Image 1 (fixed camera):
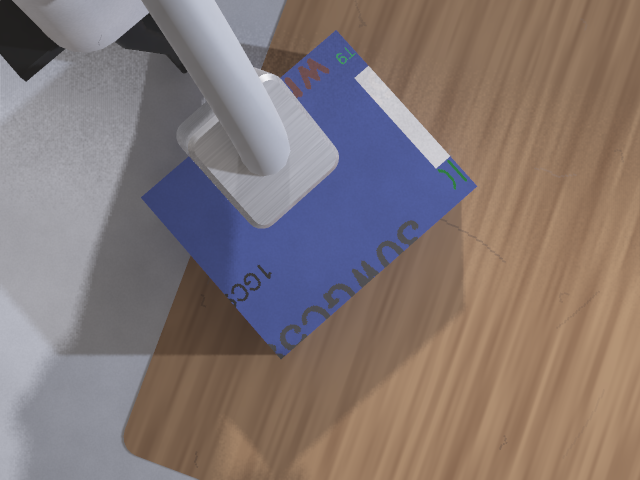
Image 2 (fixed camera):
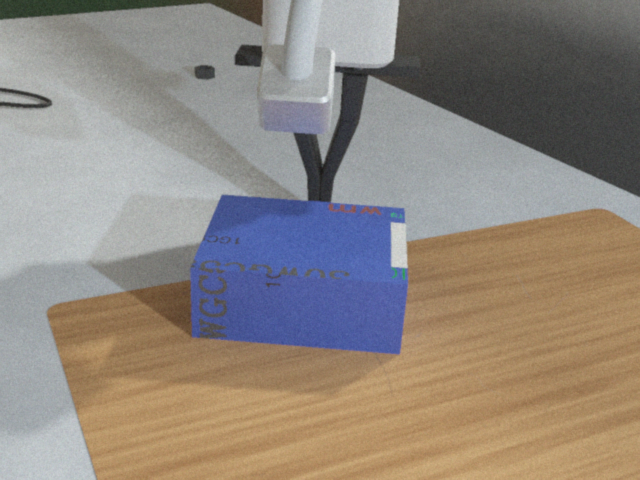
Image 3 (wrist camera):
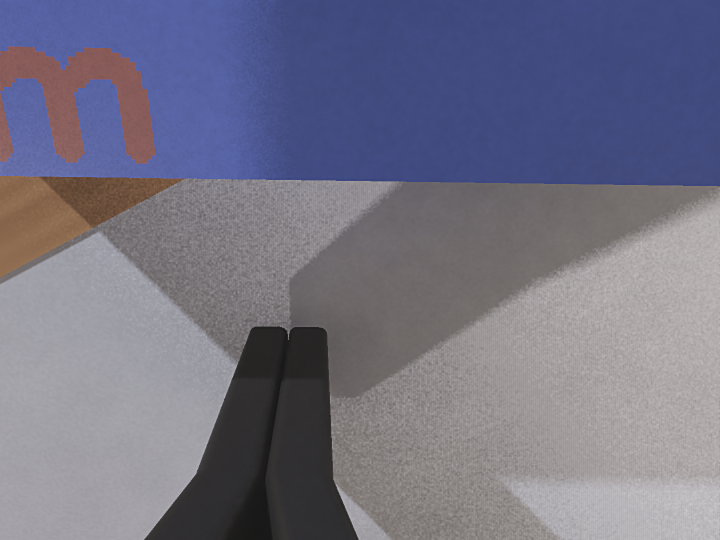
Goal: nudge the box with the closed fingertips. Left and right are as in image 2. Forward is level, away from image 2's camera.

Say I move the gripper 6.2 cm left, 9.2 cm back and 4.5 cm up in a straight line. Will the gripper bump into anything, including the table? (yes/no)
yes
